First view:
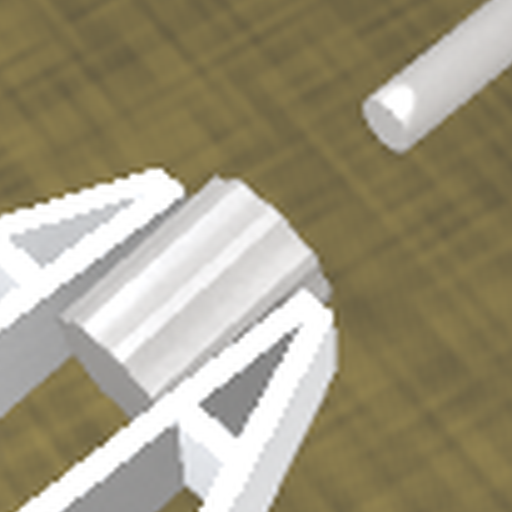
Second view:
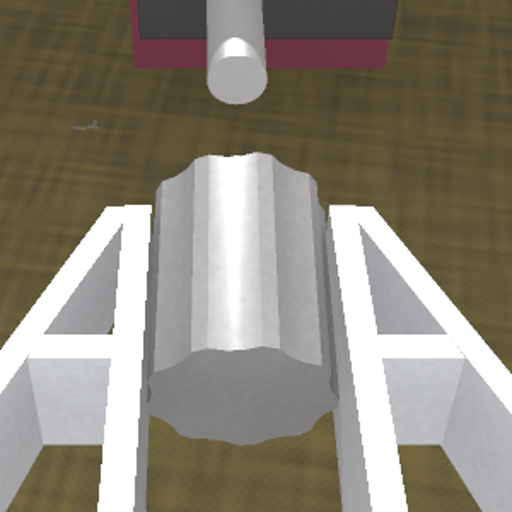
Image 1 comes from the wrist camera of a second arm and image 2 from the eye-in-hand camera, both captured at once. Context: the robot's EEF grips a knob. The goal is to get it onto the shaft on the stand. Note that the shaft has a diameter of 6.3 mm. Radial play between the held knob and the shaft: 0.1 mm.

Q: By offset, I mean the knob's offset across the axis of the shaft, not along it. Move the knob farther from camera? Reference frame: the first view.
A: No
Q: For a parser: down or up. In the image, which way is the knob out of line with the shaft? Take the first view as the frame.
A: down
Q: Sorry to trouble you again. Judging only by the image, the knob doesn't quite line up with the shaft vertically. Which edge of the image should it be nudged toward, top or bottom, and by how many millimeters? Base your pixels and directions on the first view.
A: Top, 1.7 mm
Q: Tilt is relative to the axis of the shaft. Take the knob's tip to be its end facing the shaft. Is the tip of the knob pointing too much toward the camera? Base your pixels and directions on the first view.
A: Yes
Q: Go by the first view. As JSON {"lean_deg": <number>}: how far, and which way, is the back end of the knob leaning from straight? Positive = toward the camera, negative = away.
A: {"lean_deg": -6}
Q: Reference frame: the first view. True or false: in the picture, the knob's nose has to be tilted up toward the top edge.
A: False
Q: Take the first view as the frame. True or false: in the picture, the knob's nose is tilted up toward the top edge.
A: True
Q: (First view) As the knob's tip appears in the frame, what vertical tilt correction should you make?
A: Tip tilted down
